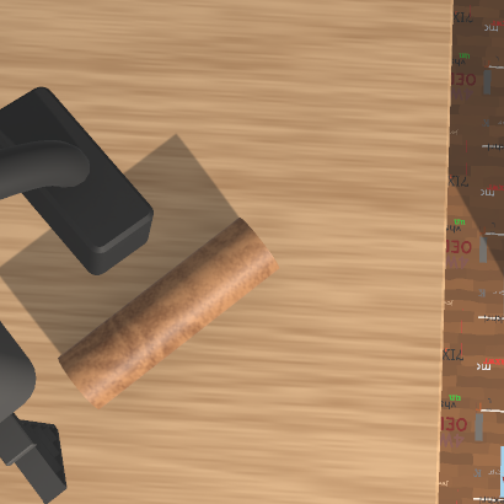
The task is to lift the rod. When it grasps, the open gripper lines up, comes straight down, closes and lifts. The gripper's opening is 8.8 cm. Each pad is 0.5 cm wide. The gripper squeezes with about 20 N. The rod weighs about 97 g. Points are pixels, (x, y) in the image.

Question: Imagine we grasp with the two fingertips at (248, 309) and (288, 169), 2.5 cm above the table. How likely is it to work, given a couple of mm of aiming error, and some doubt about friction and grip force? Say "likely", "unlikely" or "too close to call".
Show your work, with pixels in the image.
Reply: Way in: clear.
The fingers overlap it by 1.3 cm from their tips.
They only catch its edge, so the first finger pushes it aside.
Answer: unlikely
